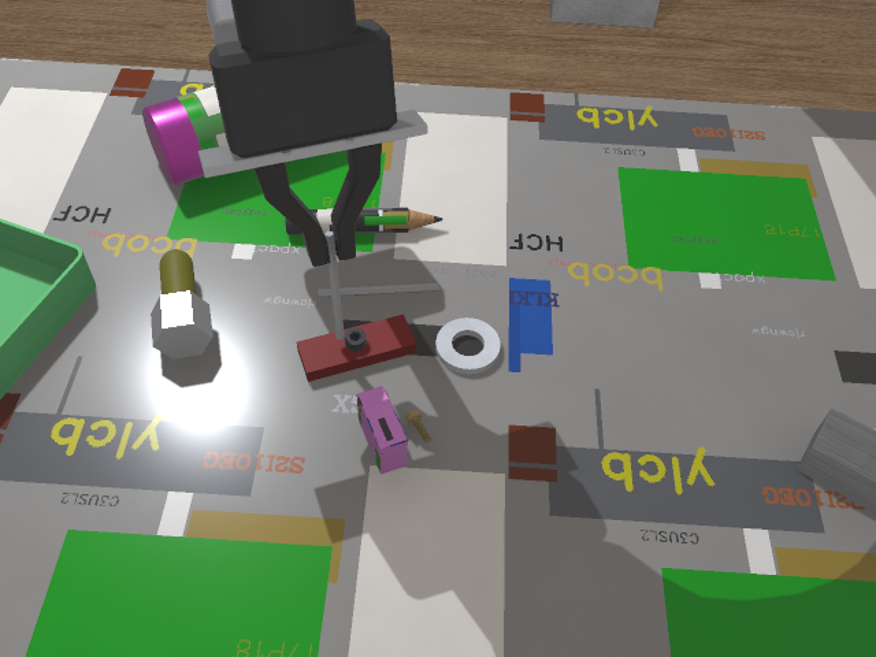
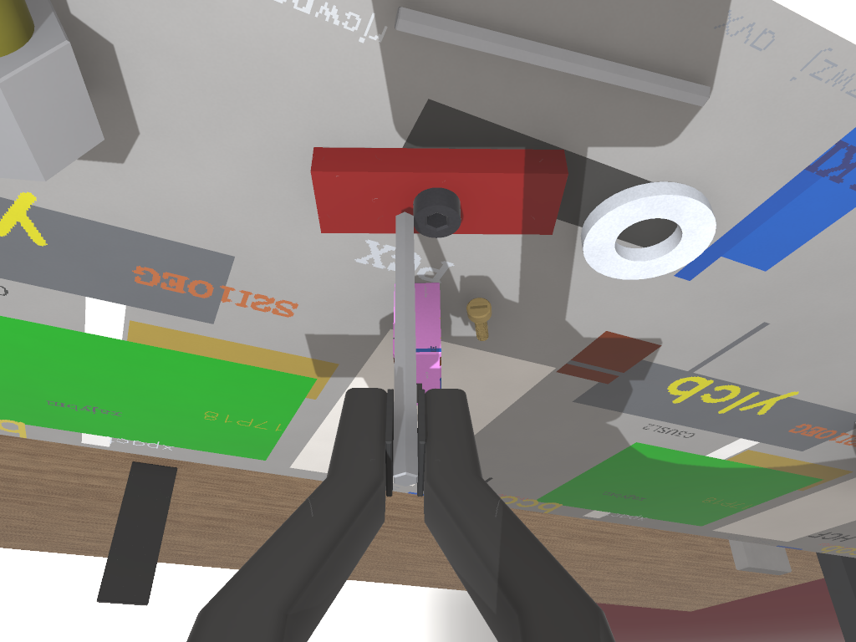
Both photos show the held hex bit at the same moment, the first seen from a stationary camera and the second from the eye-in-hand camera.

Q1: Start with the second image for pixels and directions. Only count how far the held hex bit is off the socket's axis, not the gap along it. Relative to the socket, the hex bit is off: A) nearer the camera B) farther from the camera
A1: A
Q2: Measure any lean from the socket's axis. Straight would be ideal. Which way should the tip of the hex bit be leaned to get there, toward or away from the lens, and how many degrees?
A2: Toward the lens, 8°
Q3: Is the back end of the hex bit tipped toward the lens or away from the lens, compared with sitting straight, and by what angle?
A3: Toward the lens, 8°
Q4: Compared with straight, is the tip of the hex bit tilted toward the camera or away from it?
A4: The tip is tilted 8° away from the camera.
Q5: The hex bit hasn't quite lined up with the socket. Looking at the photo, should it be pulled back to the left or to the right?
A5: It should be pulled back to the right.
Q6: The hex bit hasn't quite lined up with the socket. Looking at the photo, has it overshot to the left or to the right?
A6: It has overshot to the left.
